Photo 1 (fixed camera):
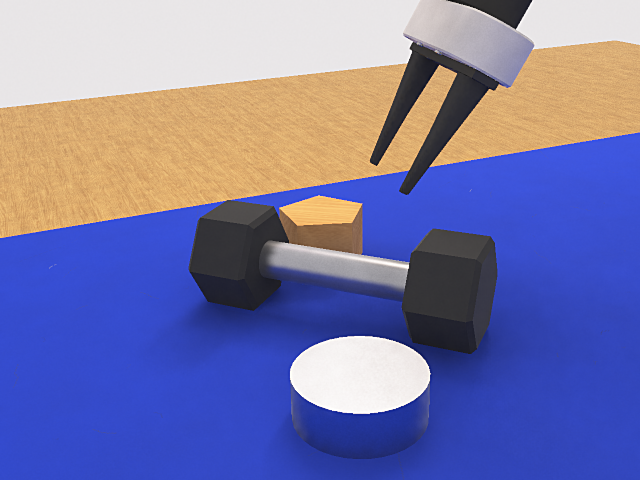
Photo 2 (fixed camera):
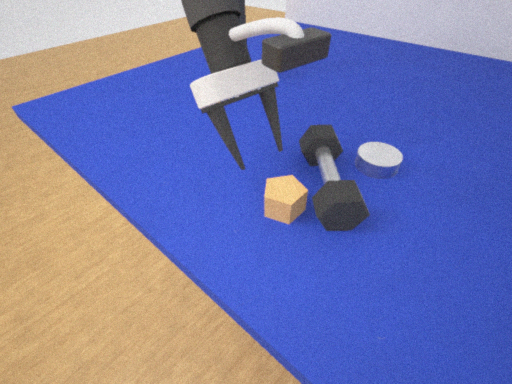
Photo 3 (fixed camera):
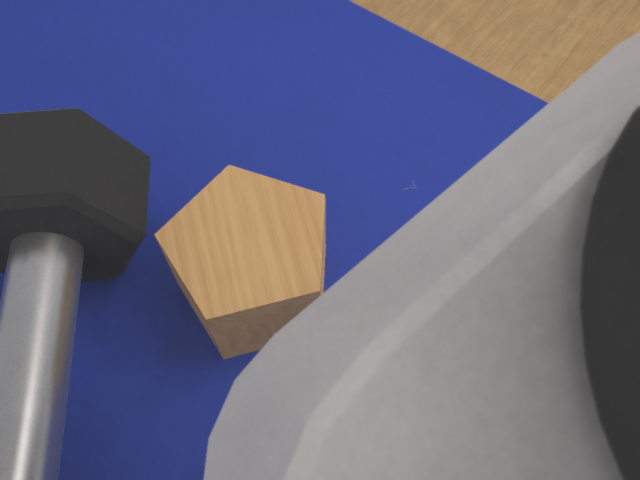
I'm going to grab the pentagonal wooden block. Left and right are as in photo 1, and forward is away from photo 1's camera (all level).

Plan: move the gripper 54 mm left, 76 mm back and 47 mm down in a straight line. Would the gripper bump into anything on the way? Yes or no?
Yes
